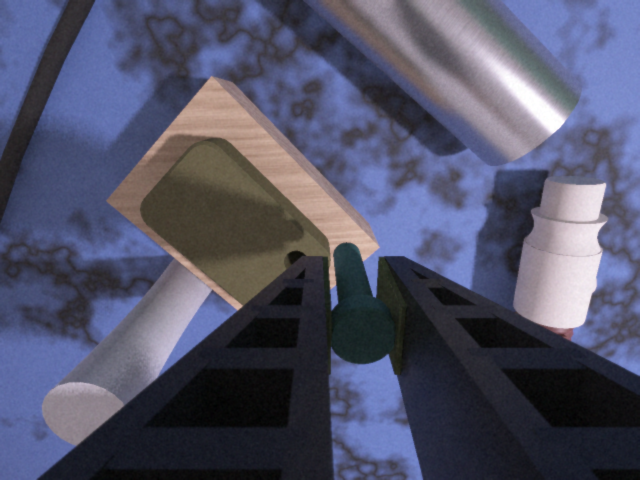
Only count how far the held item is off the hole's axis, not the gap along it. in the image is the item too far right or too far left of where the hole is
too far right
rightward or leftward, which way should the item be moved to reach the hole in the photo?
leftward
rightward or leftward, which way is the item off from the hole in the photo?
rightward
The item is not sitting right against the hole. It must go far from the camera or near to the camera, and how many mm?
Far from the camera, by 10.5 mm.
